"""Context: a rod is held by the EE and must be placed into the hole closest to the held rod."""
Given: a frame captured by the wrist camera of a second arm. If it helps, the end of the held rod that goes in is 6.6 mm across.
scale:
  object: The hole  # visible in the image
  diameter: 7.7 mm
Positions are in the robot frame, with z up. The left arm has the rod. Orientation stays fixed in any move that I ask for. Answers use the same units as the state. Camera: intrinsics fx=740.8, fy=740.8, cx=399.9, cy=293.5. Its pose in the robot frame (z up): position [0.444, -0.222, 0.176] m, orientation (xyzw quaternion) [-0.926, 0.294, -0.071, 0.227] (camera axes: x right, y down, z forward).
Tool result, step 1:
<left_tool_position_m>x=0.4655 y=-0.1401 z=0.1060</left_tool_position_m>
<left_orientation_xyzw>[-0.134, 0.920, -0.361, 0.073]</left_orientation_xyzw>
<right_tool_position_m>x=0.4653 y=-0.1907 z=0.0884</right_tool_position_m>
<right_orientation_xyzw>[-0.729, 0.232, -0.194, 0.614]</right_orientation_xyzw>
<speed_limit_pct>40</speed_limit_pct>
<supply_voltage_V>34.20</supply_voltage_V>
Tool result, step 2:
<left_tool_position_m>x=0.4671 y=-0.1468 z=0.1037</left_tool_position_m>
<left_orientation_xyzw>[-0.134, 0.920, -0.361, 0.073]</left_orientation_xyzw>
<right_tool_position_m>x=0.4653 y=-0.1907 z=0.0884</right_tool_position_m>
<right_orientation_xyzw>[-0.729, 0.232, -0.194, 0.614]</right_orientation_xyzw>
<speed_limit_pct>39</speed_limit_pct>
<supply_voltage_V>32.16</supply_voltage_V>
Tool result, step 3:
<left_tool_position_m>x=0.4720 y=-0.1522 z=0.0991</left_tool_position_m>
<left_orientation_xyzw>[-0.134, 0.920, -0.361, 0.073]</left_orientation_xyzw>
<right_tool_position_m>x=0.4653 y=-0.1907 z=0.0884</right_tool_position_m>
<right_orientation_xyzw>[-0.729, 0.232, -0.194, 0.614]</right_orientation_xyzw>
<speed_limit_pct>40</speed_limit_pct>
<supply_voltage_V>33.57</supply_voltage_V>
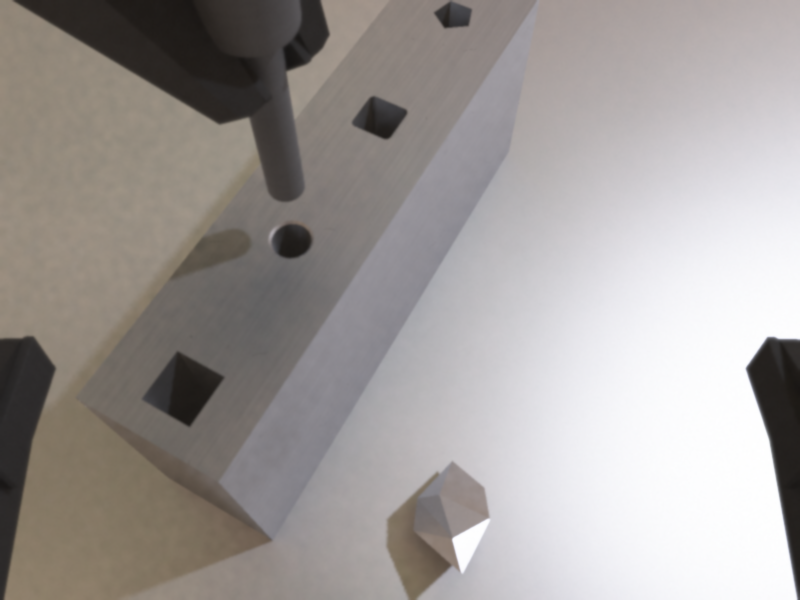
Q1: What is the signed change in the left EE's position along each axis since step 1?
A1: x=0.0065 y=-0.0121 z=-0.0069
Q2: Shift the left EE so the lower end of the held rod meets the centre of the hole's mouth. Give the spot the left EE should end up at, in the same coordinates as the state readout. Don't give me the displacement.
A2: x=0.4699 y=-0.1539 z=0.0858
